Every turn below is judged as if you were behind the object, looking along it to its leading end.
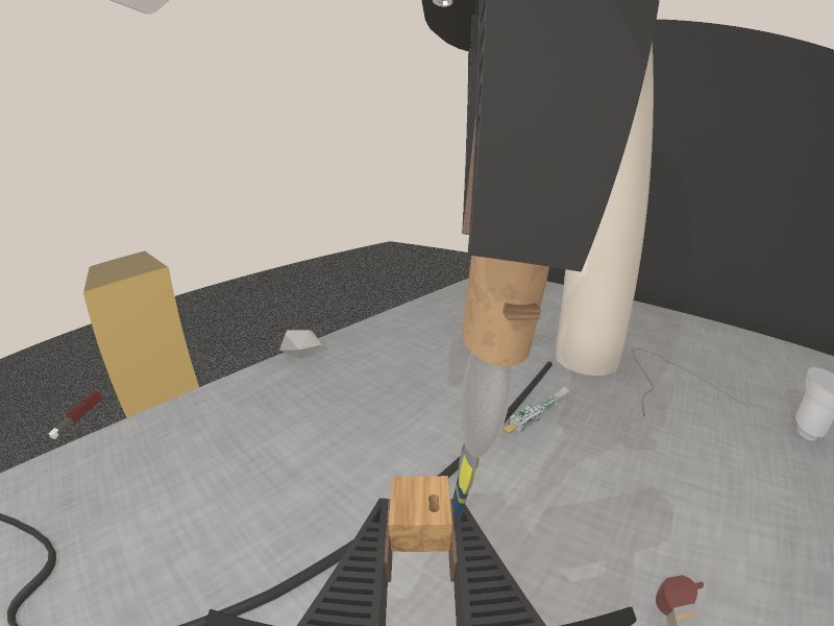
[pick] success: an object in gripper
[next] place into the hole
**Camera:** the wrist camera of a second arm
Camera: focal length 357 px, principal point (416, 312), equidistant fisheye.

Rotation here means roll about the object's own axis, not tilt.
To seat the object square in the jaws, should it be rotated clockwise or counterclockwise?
clockwise
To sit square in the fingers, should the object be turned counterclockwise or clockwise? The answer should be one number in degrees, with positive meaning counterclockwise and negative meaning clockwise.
-11
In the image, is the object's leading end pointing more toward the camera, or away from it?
away
